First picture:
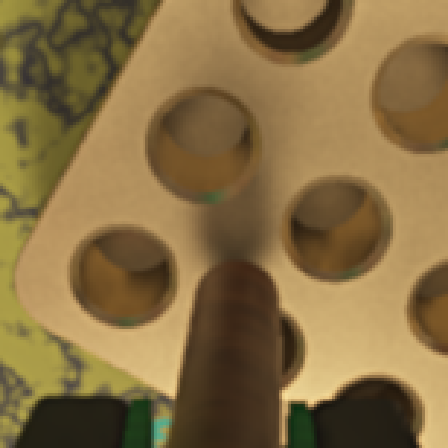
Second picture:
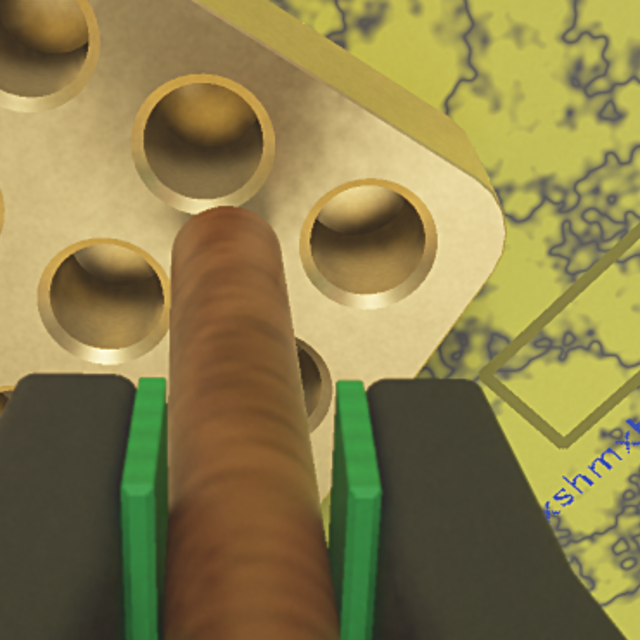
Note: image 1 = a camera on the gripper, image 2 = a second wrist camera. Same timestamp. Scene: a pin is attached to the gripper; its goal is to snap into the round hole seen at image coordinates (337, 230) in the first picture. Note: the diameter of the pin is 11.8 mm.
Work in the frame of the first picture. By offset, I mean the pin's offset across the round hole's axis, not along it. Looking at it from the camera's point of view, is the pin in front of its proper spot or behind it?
behind

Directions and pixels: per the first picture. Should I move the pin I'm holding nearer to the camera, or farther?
I should move it nearer.

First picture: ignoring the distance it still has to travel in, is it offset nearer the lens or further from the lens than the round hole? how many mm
further from the lens, 5.4 mm

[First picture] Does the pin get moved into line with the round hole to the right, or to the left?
right

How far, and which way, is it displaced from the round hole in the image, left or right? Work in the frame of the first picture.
15.0 mm left

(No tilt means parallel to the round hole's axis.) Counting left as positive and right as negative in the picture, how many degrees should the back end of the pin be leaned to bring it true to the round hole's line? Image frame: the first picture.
-2°

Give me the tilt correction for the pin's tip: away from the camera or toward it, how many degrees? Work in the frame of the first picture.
Toward the camera, 2°

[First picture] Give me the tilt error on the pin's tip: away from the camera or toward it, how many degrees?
Away from the camera, 2°
